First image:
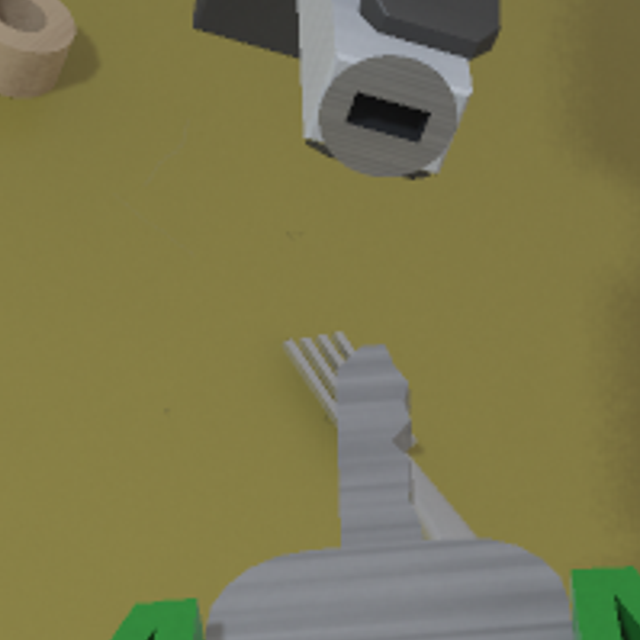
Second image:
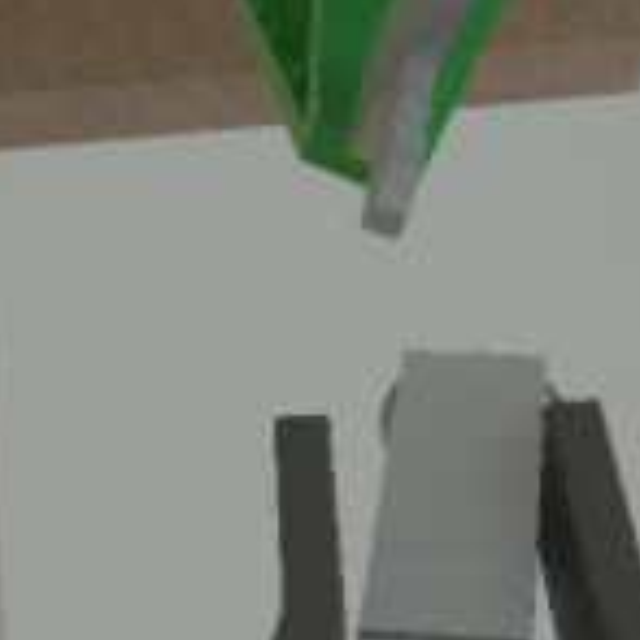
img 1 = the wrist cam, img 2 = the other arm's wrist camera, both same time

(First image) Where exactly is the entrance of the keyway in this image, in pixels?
(388, 117)
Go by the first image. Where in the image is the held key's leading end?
(374, 357)
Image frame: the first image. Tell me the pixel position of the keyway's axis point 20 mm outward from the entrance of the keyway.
(400, 246)
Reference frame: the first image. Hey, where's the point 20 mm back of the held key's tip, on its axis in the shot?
(382, 518)
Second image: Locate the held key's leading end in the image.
(387, 221)
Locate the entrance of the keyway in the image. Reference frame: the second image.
(474, 429)
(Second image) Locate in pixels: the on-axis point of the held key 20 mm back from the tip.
(409, 97)
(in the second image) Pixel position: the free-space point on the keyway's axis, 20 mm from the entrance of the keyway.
(492, 262)
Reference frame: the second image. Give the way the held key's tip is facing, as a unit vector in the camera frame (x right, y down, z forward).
[-0.13, 0.59, -0.80]
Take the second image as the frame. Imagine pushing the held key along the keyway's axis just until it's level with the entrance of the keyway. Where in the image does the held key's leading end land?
(348, 420)
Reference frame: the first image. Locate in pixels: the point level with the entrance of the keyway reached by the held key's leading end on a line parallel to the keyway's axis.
(361, 193)
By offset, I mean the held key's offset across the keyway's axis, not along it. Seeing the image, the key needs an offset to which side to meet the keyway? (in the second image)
The right
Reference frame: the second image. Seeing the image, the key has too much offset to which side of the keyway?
The left
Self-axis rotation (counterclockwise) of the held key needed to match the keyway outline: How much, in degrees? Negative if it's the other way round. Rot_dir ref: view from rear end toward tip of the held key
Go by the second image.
-24
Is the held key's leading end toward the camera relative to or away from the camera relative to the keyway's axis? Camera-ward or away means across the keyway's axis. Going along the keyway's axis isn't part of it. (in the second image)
Away
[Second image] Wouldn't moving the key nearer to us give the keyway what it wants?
Yes
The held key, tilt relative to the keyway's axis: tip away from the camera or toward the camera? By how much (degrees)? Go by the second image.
Toward, 1°
